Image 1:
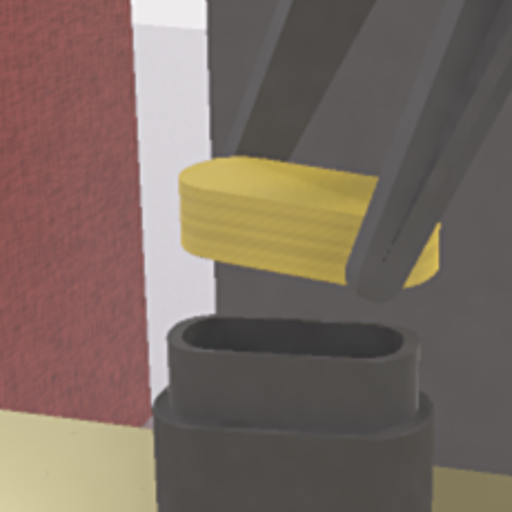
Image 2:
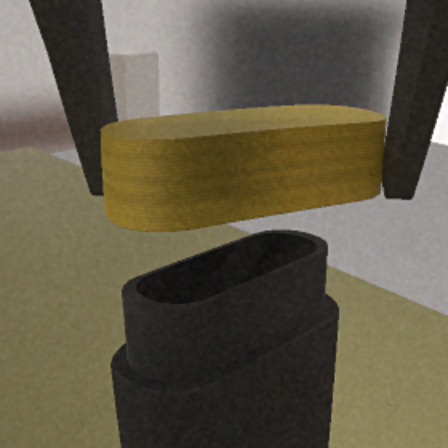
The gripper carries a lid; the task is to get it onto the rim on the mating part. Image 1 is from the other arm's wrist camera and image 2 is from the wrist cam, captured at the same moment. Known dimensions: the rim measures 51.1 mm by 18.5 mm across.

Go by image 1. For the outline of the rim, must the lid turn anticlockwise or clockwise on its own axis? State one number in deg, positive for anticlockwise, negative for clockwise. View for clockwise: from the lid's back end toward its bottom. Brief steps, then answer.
Across its bottom, its midline runs from (192, 234) to (431, 277)
Matched to the rim, that would run from (174, 247) to (442, 262)
So it's rolled about 18° clockwise
Final answer: 18

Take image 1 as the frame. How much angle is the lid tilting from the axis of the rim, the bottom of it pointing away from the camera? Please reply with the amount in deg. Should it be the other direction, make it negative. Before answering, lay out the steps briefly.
Bottom at (308, 255)
10 mm back along its center line: (308, 209)
If it were straight, that would be at (308, 209)
The difference has a component of 0.0 px further from the camera
At about 1.62 px/mm, that's 0.0 / 1.62 = 0.0 mm
Its back end leans asin(0.0 / 10) = 0° that way
Final answer: 0

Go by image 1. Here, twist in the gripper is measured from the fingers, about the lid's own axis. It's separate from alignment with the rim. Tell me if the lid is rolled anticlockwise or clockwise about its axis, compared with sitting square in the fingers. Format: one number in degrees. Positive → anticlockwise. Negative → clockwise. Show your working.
Across its bottom, its midline runs from (192, 234) to (431, 277)
Square in the fingers, that would run from (245, 216) to (381, 299)
So it's rolled about 31° anticlockwise
Final answer: 31

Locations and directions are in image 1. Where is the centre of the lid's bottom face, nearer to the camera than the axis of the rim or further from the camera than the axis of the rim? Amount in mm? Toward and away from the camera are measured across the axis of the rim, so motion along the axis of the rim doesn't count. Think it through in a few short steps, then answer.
Image 1: bottom at (308, 255), rim at (294, 337)
Image 2: bottom at (251, 198), rim at (233, 263)
Let g be the gap along the axis, d the offset away from image 1's camera, and s the offset to the right in image 1
s ≈ 3.1 mm
In image 1 it looks 16.6 mm out along the axis: 0.91 g + 0.41 d = 16.6
In image 2 it looks 3.5 mm across the axis (right is positive): 0.85 d - 0.53 s = 3.5
Solving: g = 15.5 mm, d = 6.1 mm
Final answer: Further, 6.1 mm

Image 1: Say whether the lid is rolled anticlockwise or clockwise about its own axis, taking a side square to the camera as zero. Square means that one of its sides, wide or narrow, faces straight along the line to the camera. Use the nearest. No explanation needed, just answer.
Clockwise
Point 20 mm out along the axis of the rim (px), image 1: (292, 245)
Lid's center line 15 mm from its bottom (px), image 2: (252, 118)
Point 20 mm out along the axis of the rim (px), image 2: (232, 167)
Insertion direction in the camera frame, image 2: [-0.02, 0.90, 0.43]
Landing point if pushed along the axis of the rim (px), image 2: (251, 274)
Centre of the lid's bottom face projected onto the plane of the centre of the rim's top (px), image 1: (308, 324)
